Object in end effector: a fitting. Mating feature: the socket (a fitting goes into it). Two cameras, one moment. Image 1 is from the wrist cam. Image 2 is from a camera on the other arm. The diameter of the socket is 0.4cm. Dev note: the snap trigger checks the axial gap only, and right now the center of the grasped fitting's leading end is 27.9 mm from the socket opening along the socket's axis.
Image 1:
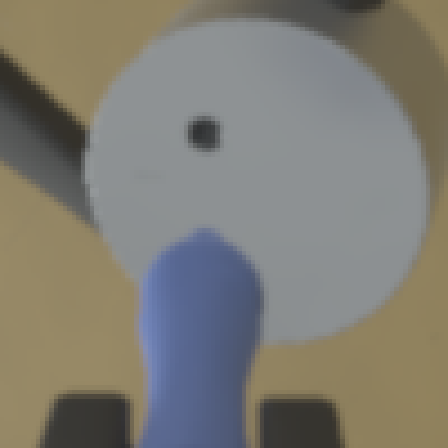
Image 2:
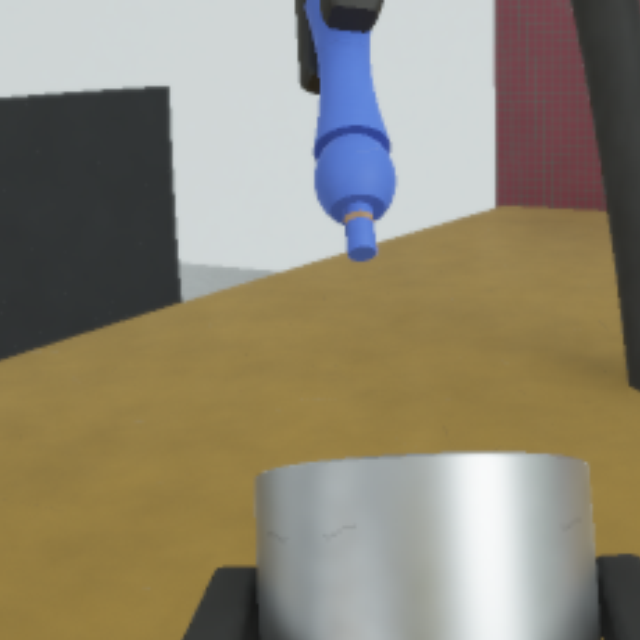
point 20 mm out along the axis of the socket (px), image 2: (380, 297)

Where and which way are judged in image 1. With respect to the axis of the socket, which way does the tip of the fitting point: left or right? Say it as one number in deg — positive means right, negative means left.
-14.0

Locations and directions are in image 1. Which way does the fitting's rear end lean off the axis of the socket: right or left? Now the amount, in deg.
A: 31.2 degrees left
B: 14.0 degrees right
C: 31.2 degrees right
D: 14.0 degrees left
B
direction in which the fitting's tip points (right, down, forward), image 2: [0.16, 0.87, -0.47]

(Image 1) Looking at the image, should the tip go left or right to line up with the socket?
left

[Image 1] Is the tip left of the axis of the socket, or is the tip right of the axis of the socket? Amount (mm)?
right, 7.7 mm
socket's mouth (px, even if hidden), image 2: (386, 469)
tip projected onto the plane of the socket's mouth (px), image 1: (272, 141)
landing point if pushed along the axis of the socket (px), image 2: (368, 477)
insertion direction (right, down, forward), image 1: [0.20, -0.25, 0.95]
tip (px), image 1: (205, 245)
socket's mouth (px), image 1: (205, 135)
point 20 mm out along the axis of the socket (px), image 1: (152, 205)

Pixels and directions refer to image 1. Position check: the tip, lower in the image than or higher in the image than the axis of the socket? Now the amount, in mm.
0.0 mm
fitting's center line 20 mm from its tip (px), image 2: (350, 131)
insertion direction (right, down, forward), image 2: [0.06, 0.96, -0.27]
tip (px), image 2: (362, 254)
